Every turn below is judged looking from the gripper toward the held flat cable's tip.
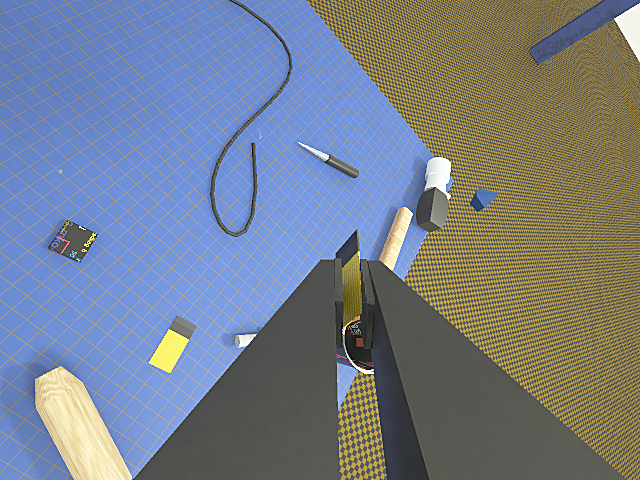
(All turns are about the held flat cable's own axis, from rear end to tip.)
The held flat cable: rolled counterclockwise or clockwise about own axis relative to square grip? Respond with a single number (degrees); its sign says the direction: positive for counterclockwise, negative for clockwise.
-28
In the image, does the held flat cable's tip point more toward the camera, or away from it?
away
